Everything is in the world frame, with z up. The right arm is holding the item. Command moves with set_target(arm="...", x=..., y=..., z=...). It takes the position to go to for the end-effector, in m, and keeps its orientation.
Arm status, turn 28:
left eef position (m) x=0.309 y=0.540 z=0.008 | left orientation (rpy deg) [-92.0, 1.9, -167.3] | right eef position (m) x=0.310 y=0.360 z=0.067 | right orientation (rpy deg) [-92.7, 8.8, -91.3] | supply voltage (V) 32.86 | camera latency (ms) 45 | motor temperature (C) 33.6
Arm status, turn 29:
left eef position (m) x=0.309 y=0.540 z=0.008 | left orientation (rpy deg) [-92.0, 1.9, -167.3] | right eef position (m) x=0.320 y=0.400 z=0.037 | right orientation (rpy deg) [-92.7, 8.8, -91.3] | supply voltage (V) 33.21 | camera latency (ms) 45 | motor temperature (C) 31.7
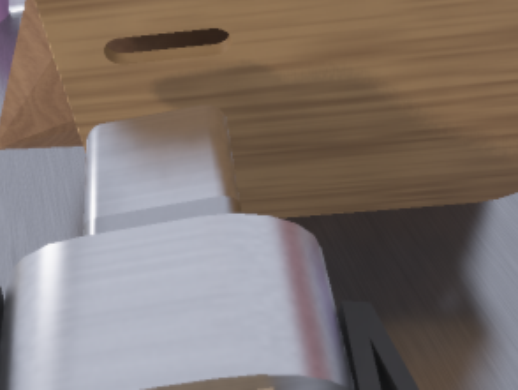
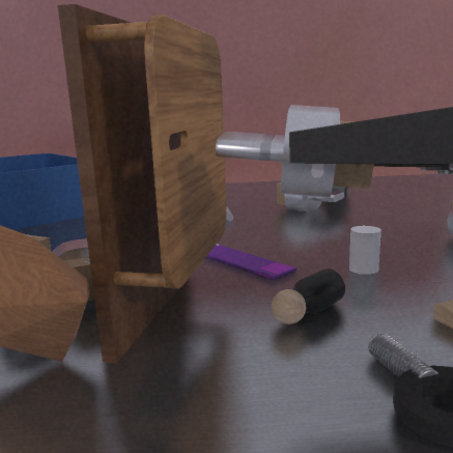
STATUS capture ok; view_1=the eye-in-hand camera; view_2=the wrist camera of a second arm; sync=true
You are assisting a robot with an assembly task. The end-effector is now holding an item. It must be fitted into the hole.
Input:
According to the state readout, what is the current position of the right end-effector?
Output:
x=0.320 y=0.400 z=0.037
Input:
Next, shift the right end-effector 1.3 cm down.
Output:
set_target(arm="right", x=0.320, y=0.400, z=0.024)
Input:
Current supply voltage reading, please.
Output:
33.21 V
